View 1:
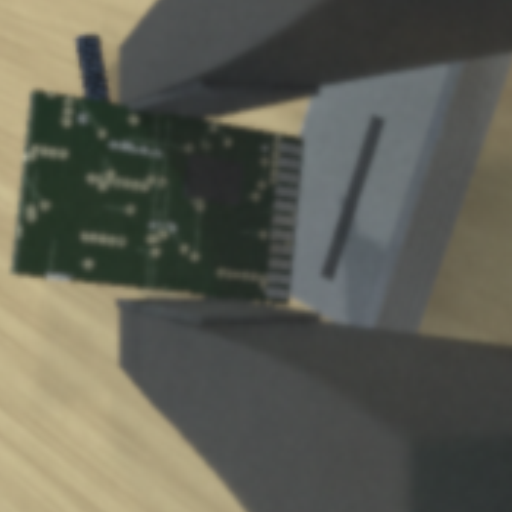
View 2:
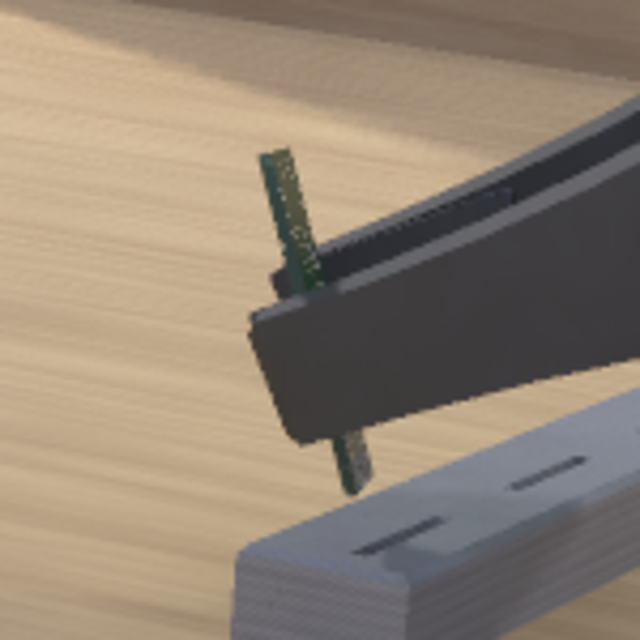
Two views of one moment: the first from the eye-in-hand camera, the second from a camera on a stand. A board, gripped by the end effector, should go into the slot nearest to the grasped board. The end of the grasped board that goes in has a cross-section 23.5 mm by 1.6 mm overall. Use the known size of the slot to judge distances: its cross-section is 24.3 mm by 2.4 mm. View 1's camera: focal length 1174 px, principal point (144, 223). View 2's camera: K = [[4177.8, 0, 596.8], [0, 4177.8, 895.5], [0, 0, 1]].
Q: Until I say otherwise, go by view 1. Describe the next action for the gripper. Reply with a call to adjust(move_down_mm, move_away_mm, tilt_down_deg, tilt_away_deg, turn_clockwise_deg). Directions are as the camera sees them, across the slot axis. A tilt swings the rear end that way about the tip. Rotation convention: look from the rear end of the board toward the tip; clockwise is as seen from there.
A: adjust(-3.1, -5.3, 7, -20, 21)

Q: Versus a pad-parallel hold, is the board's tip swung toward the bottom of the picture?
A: yes
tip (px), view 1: (294, 221)
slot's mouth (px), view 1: (352, 199)
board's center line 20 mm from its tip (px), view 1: (166, 202)
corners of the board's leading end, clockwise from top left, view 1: (299, 138), (305, 137), (289, 305), (283, 304)
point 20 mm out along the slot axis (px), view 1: (259, 197)
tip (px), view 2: (360, 487)
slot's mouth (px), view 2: (402, 536)
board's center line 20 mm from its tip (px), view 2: (317, 321)
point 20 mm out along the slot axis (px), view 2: (416, 370)
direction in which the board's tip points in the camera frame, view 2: [0.24, 0.95, 0.19]
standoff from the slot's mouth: 6 mm
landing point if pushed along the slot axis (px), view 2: (355, 537)
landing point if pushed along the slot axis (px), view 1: (321, 221)

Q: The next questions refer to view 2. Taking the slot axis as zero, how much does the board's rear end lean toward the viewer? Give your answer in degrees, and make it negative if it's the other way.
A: -8

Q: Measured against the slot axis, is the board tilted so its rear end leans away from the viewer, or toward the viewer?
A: away
